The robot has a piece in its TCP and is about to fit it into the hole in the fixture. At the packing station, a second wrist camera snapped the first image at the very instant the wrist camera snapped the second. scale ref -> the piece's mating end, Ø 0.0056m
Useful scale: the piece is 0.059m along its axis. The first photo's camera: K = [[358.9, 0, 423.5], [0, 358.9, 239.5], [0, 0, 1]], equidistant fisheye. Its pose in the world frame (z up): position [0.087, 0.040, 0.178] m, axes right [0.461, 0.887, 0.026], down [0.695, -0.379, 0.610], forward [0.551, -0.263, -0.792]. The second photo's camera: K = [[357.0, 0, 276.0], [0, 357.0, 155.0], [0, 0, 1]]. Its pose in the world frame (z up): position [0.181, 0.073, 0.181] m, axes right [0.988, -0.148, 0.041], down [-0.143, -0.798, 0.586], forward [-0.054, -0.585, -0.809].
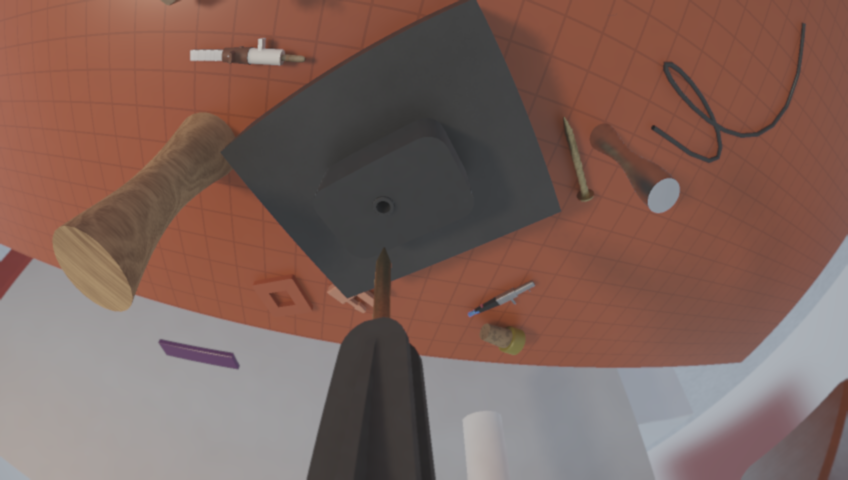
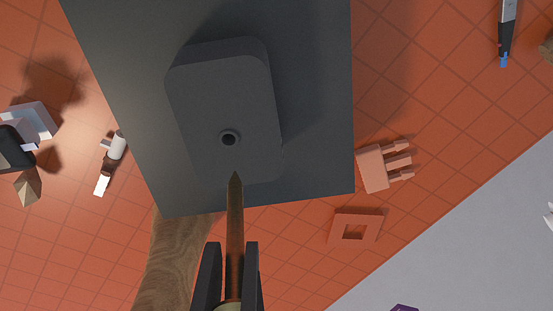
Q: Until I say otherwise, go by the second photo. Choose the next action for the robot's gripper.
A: Tilt the piece's rear end 3.0° left, pivoting on its leading end. Move the piece 4 mm left and 1 mm farther from the camera. Then slide it straight in.
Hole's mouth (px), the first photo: (383, 207)
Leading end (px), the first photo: (384, 248)
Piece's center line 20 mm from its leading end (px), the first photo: (382, 287)
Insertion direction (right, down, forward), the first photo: [-0.03, -0.61, 0.79]
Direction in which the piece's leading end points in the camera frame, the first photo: [-0.05, -0.65, 0.76]
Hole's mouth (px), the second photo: (228, 139)
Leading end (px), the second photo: (235, 171)
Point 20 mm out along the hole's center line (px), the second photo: (225, 167)
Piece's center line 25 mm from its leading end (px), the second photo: (235, 218)
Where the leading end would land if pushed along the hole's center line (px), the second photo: (237, 138)
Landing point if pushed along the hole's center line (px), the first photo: (387, 214)
